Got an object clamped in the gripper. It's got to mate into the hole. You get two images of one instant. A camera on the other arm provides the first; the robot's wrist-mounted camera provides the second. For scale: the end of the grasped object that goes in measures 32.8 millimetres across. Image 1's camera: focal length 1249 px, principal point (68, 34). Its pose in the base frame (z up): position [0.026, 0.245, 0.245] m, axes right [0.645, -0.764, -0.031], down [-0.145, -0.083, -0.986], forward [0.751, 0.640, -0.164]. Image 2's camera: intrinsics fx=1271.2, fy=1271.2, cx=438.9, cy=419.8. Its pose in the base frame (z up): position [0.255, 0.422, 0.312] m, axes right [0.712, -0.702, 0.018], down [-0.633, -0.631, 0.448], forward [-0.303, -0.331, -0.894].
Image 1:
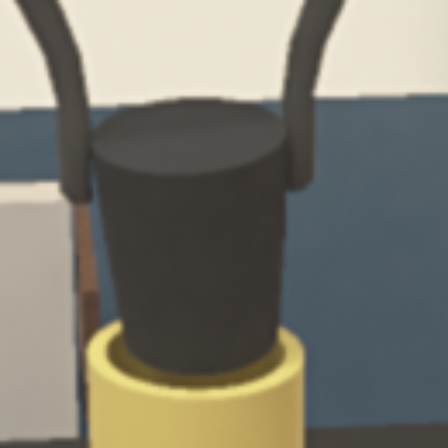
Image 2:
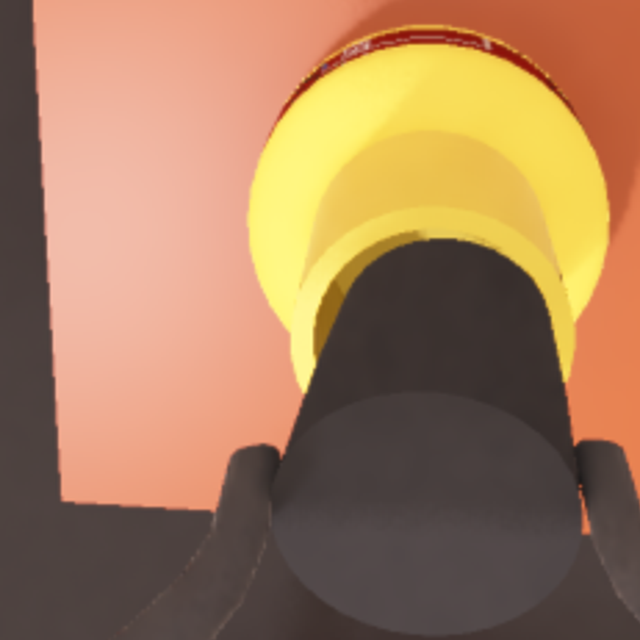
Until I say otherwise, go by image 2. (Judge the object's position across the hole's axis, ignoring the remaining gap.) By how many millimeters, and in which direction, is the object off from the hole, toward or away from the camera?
2.5 mm toward the camera
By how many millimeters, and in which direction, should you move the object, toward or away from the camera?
2.5 mm away from the camera
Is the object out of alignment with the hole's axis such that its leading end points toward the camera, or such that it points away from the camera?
Toward
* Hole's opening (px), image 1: (194, 350)
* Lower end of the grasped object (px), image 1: (200, 331)
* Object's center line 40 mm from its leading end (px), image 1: (187, 134)
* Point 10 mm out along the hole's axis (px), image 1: (194, 298)
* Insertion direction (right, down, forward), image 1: [0.03, 0.99, 0.16]
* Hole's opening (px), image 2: (433, 344)
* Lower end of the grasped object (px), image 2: (445, 334)
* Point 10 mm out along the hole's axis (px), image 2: (434, 374)
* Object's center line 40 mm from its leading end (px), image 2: (426, 520)
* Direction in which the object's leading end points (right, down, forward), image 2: [0.06, -0.57, 0.82]
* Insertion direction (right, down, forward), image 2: [-0.02, -0.45, 0.89]
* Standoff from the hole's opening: 2.5 mm
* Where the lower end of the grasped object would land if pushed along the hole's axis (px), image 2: (444, 327)
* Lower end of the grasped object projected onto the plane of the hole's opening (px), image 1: (200, 343)
